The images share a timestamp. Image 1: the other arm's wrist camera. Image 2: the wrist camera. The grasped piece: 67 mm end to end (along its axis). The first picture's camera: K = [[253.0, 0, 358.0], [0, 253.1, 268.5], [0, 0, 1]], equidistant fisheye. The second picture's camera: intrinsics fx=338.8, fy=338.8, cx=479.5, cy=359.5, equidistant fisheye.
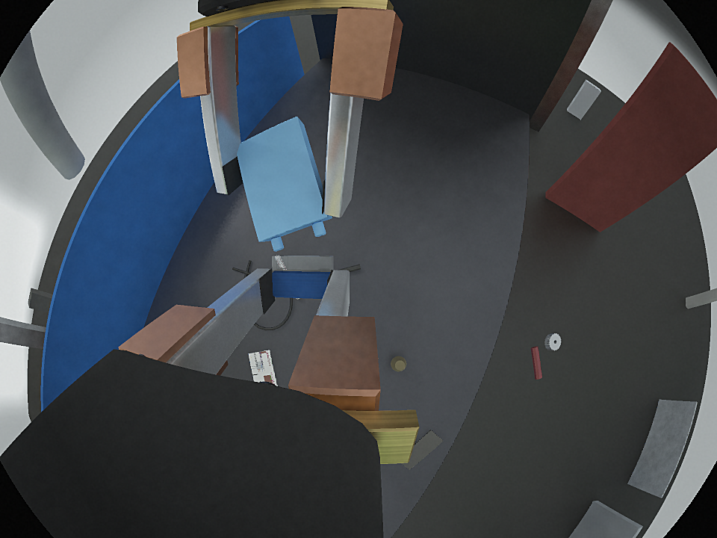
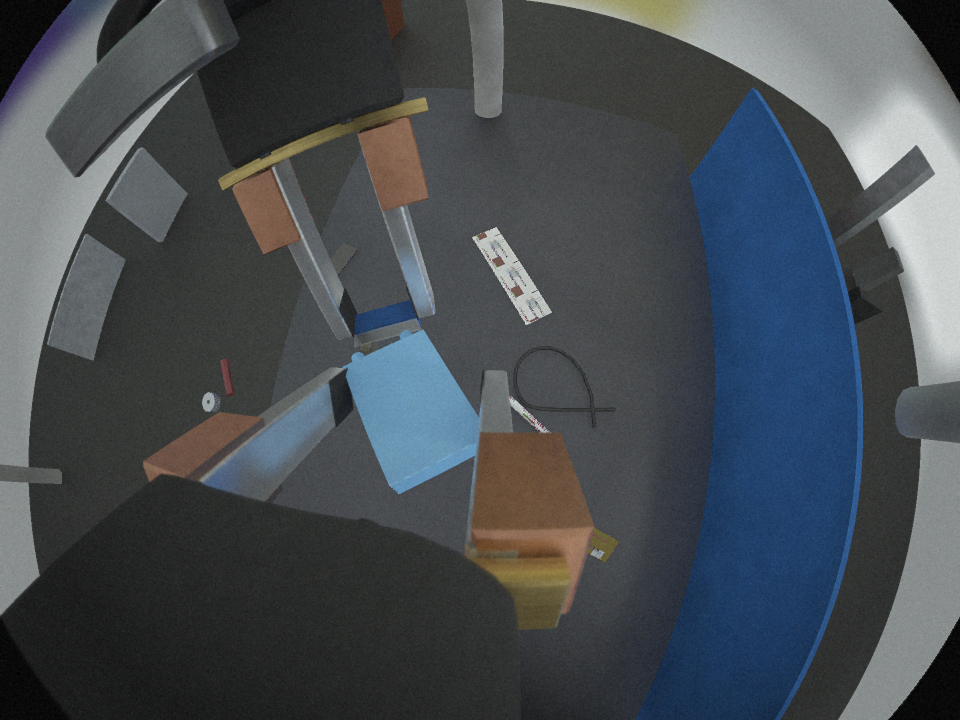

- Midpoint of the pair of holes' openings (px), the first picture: (302, 255)
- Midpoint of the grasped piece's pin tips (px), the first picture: (299, 243)
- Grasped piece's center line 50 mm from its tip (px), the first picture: (275, 159)
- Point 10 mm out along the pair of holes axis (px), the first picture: (303, 238)
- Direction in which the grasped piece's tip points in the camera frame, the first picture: [0.30, 0.95, 0.10]
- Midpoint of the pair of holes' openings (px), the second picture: (388, 344)
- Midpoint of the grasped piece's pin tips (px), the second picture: (381, 344)
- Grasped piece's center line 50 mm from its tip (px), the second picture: (423, 429)
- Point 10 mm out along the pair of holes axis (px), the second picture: (389, 360)
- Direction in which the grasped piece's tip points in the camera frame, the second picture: [-0.49, -0.68, 0.54]
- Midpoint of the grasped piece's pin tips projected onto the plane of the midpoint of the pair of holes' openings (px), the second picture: (380, 332)
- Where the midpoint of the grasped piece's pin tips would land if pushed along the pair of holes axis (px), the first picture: (299, 256)

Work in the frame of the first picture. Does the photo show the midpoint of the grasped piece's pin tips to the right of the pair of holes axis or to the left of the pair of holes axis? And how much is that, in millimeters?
Left, 2.0 mm

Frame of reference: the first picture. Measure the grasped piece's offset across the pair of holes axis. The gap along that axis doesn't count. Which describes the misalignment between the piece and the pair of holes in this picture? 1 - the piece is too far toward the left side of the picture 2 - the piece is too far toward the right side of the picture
1

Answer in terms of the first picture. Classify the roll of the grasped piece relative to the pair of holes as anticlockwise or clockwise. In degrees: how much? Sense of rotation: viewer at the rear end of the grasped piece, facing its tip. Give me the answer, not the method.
Clockwise, 5.6°

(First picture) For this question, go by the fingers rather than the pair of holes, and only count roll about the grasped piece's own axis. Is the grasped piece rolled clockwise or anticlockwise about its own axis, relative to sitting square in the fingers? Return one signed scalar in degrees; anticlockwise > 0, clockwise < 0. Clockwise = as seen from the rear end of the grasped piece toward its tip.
1.3

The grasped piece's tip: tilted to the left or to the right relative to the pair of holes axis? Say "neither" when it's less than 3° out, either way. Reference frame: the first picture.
Right

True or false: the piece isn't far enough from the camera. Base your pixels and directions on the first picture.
True

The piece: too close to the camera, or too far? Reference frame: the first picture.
Too close

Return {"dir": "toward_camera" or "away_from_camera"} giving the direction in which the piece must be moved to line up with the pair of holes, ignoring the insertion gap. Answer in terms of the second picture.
{"dir": "away_from_camera"}

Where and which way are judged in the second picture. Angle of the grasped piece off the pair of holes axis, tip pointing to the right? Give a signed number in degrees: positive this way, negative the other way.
-17.0
